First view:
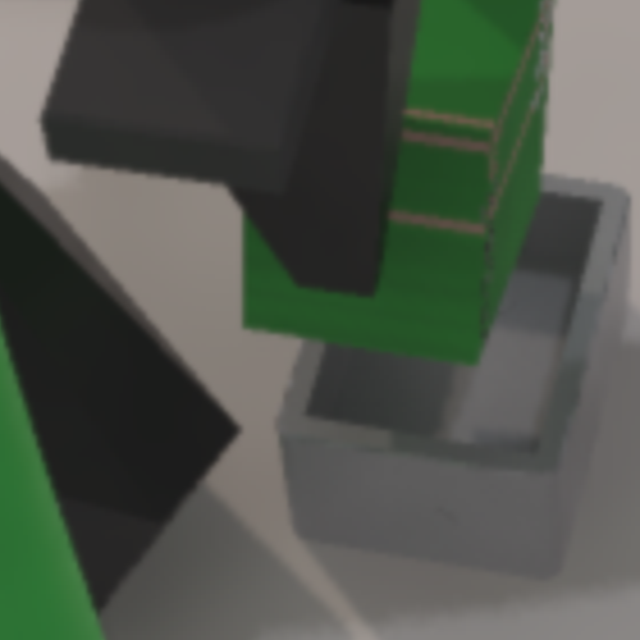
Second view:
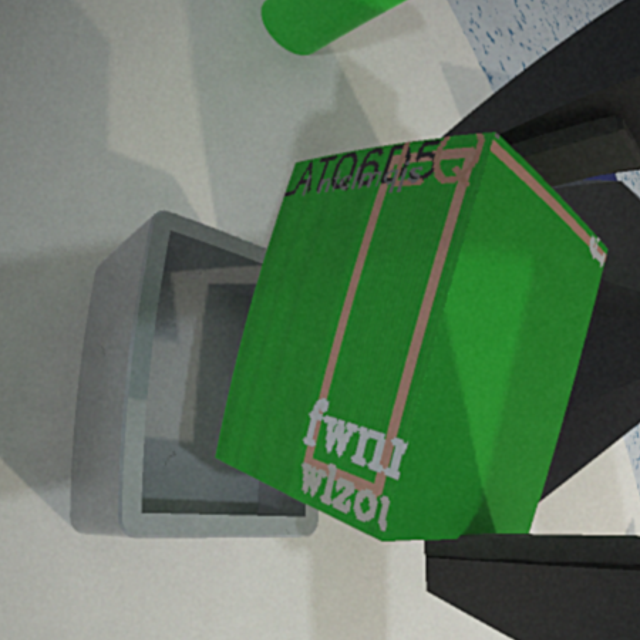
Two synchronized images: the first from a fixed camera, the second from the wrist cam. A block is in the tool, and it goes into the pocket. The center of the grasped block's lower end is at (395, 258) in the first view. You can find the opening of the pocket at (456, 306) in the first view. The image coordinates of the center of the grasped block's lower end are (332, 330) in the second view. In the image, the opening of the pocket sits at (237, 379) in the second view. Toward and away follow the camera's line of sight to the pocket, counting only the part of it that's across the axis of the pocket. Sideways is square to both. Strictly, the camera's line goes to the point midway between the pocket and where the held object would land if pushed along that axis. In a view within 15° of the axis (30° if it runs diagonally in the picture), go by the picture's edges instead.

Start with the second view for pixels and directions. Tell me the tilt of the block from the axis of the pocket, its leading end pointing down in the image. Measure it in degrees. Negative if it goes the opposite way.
-16

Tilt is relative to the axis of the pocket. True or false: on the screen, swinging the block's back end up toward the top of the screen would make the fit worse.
False
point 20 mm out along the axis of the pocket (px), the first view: (448, 188)

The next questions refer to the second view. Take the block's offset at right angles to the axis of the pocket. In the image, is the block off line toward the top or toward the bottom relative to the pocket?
Toward the top

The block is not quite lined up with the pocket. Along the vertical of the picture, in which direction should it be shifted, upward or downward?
Downward
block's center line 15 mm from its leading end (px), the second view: (419, 344)

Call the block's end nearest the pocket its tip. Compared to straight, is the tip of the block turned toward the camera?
No

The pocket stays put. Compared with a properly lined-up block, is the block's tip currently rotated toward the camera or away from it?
The tip is rotated 9° away from the camera.
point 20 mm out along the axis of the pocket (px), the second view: (338, 349)
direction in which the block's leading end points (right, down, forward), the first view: [-0.06, 0.69, 0.72]

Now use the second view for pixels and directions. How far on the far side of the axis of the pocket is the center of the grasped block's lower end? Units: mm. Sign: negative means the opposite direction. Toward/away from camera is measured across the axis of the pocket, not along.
7

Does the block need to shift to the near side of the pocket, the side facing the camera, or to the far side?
near
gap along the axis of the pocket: 13 mm
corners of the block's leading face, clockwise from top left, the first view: (319, 158), (540, 192), (477, 366), (241, 328)
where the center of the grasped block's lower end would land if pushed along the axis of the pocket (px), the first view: (402, 335)
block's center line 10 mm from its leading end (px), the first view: (398, 178)
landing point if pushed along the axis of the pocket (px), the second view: (268, 351)

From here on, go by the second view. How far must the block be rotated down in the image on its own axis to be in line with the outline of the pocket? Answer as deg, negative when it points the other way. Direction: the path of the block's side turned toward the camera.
-1

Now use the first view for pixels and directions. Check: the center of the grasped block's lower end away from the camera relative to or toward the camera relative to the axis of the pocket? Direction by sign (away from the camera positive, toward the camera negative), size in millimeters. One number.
-4

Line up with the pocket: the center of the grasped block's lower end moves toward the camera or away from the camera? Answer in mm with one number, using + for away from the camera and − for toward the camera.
4
